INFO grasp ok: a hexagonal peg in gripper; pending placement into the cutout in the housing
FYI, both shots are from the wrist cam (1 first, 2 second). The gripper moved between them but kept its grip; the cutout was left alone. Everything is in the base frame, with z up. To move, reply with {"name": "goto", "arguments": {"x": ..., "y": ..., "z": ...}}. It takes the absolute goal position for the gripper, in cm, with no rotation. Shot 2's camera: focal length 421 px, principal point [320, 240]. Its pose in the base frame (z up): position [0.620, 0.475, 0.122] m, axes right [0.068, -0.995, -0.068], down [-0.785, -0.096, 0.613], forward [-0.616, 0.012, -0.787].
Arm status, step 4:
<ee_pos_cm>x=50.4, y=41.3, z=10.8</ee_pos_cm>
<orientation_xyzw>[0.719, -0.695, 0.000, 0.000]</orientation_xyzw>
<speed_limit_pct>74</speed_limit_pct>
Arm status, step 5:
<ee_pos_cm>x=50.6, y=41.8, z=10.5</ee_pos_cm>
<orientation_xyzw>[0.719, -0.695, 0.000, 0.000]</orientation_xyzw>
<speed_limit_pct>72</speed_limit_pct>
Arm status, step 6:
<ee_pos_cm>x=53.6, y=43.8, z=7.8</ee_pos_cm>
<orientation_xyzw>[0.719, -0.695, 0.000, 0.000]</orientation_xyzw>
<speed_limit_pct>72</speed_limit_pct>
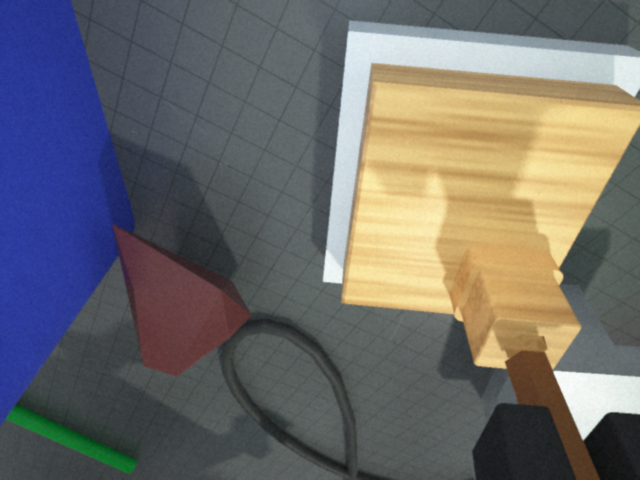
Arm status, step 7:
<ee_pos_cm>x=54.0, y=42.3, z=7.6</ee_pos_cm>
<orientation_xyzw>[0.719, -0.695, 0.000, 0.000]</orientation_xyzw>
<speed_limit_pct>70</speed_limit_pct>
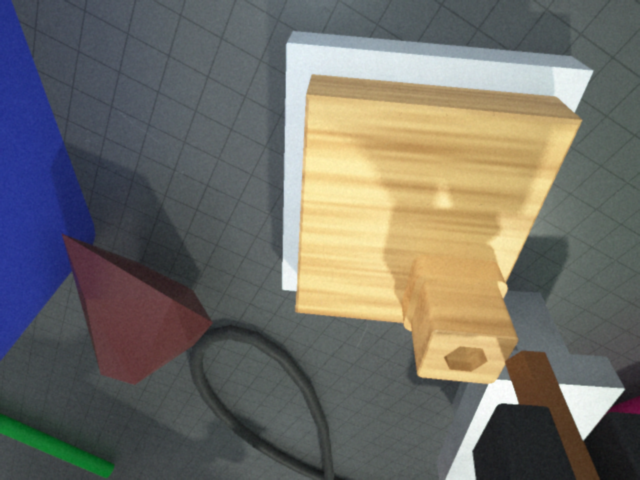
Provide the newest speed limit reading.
70%
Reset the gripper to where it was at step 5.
{"name": "goto", "arguments": {"x": 50.6, "y": 41.8, "z": 10.5}}
